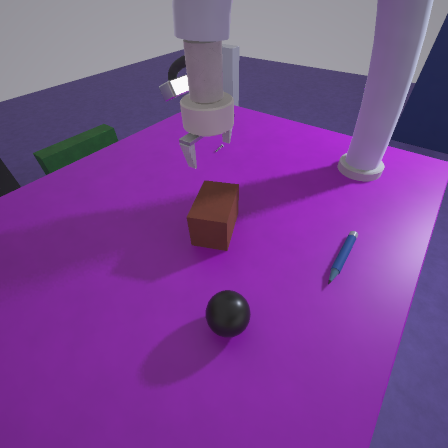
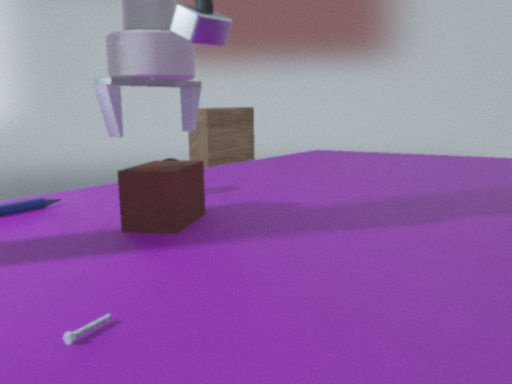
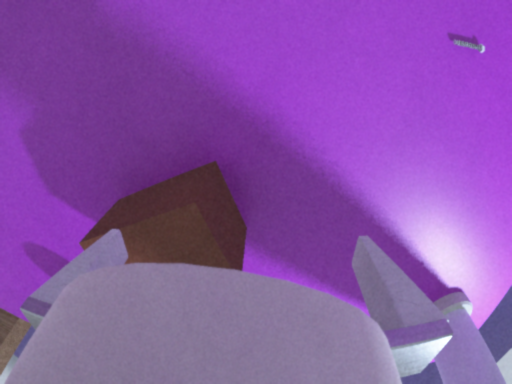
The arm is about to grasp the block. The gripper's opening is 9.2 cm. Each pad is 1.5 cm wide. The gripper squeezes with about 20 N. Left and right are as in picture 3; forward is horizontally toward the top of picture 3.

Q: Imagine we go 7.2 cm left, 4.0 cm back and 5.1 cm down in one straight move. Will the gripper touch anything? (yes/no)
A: yes
